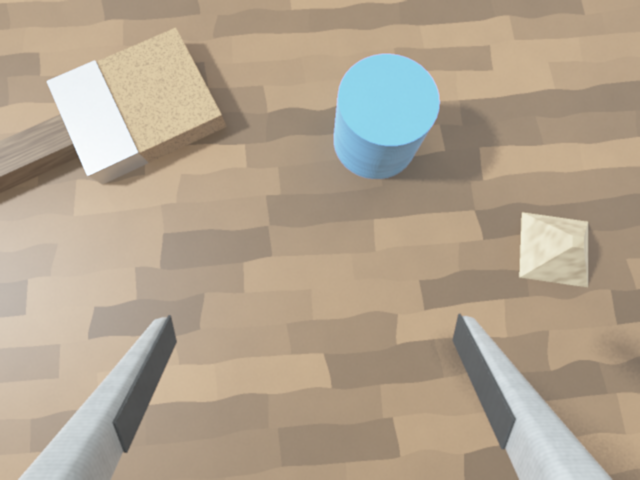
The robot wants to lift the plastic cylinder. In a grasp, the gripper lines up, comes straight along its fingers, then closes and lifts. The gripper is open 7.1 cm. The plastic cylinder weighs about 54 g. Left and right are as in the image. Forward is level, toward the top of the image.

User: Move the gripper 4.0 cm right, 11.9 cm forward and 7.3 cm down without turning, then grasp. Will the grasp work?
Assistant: Yes.

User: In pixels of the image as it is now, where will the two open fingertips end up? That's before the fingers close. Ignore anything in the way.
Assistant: (325, 82) and (465, 83)

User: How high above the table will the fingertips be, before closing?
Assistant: 1.7 cm
